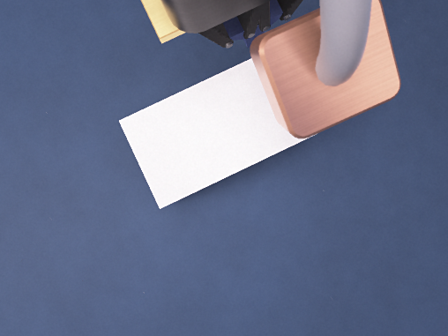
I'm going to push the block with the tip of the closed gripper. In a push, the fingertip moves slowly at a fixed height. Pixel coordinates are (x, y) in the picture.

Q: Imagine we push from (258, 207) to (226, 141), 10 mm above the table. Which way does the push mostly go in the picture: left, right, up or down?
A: up

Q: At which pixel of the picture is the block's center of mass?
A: (221, 130)

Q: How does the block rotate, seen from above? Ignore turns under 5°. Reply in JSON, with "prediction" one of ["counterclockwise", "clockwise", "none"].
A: {"prediction": "none"}
